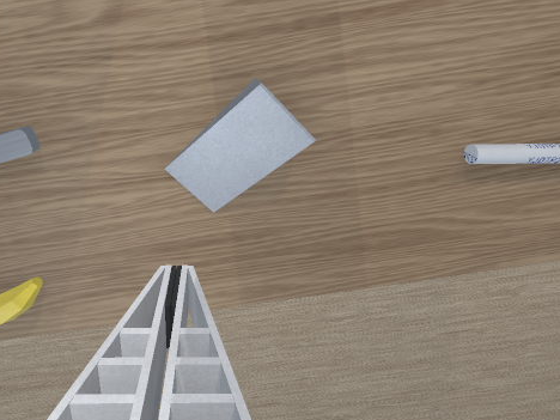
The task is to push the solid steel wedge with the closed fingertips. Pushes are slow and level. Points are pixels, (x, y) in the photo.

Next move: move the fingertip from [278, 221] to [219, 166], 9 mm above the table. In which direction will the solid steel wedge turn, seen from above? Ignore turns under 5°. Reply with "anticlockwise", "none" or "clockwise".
clockwise
